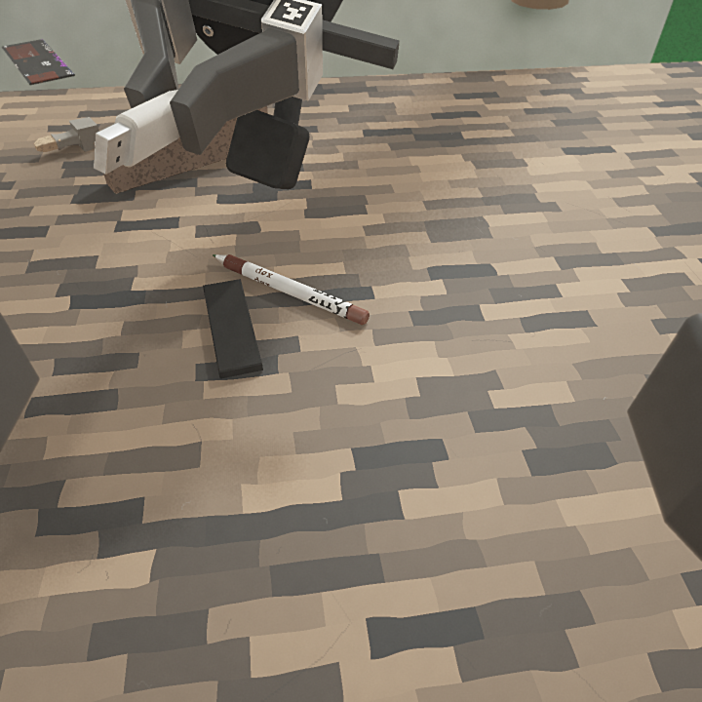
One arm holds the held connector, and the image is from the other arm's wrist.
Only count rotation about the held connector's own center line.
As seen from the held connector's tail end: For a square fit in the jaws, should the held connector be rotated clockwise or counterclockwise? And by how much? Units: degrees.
Clockwise, 11°
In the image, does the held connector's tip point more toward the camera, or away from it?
Toward
